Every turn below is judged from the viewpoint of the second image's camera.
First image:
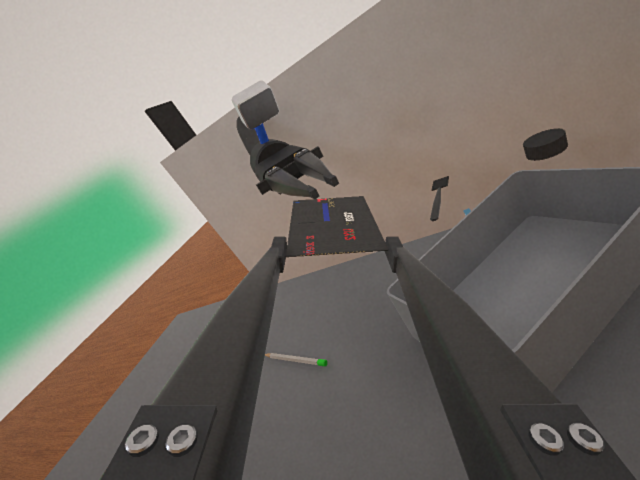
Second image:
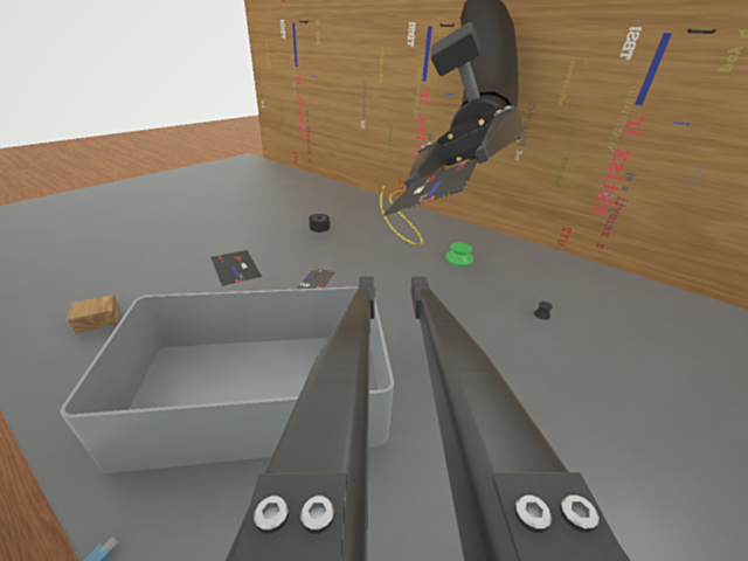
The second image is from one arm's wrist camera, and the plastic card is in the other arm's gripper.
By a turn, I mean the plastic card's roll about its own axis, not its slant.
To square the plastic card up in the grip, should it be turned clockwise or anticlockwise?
Anticlockwise
